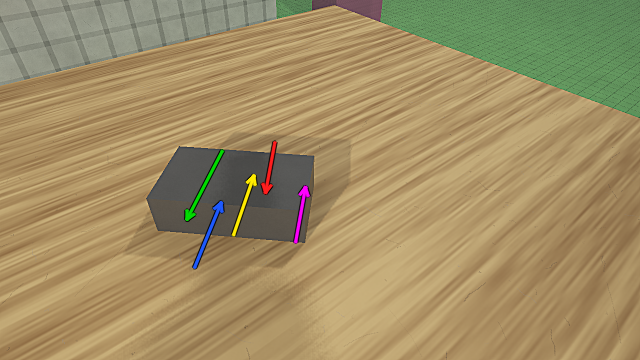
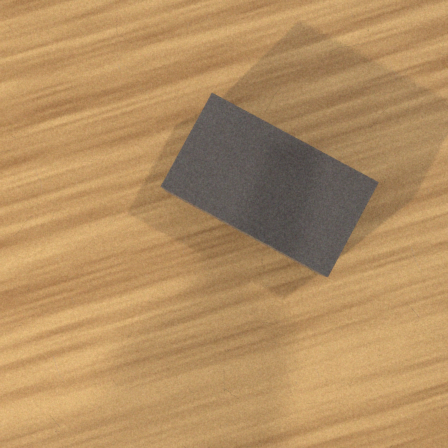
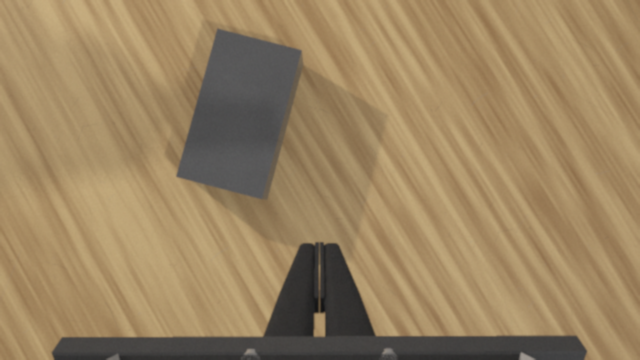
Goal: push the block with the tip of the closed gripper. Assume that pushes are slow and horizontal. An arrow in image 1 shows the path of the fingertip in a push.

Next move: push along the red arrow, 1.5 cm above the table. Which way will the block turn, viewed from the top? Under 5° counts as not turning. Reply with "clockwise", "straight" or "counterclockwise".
clockwise
